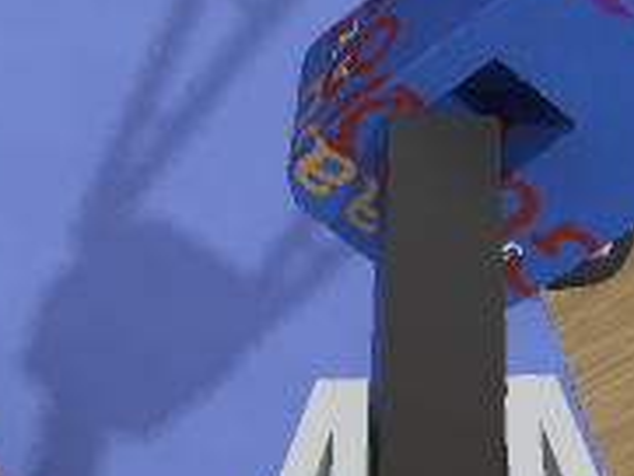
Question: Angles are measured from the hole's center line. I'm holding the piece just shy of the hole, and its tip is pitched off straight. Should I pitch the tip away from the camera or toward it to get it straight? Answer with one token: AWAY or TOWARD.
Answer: AWAY
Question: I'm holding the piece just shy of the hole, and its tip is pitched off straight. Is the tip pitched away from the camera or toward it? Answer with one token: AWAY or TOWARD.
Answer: TOWARD
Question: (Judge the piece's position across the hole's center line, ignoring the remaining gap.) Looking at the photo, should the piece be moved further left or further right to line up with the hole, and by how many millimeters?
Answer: Further right, 5 mm
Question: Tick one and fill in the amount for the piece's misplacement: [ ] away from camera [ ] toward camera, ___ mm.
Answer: Away from camera, 2 mm
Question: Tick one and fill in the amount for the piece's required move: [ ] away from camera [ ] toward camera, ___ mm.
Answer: Toward camera, 2 mm
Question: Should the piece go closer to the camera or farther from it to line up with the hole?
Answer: Closer
